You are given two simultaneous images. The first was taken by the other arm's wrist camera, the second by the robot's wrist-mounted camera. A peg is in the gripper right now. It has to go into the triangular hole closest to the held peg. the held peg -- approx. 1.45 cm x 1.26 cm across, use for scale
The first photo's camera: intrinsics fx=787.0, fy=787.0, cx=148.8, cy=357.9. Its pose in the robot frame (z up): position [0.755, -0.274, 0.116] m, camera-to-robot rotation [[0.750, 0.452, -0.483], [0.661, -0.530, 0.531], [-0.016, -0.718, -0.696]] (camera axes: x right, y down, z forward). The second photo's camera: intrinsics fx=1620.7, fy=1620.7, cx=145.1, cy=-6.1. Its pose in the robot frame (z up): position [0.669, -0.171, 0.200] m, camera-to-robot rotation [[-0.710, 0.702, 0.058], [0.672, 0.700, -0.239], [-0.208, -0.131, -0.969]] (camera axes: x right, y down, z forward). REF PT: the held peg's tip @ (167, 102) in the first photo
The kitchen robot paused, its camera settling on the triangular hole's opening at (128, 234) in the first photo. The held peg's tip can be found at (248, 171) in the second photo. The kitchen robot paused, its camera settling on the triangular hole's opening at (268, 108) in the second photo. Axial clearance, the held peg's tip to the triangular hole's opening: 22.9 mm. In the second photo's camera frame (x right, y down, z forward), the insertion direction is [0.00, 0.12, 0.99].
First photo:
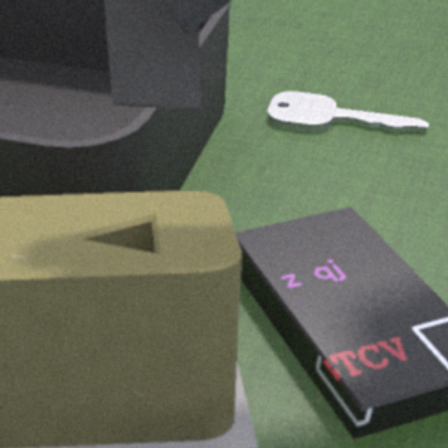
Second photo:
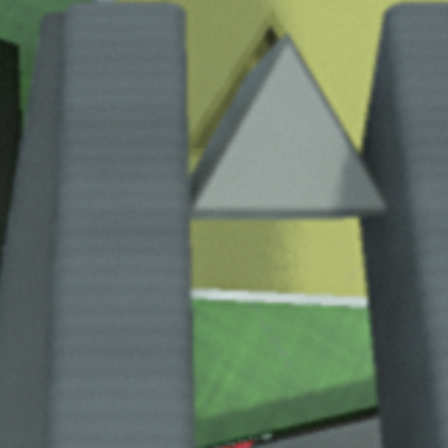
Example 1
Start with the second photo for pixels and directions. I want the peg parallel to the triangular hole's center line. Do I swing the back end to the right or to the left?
left

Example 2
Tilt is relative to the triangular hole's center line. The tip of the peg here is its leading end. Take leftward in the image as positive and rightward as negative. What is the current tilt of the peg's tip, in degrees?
2.0°

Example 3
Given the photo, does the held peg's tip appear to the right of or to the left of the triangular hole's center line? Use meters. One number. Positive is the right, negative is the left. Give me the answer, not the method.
-0.004

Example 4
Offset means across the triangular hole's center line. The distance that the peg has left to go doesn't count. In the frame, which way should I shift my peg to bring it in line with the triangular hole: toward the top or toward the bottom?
top

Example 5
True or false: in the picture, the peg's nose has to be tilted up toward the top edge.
True

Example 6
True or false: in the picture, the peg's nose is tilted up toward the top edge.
False
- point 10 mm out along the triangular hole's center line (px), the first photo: (125, 177)
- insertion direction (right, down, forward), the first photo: [0.02, 0.85, 0.53]
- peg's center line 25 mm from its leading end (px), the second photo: (282, 155)
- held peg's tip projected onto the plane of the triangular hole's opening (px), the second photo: (234, 174)
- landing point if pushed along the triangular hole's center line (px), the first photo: (168, 240)

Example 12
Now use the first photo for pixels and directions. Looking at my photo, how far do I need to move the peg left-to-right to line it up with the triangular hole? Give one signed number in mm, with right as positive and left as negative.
-7 mm

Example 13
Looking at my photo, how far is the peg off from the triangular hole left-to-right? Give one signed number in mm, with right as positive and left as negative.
+7 mm
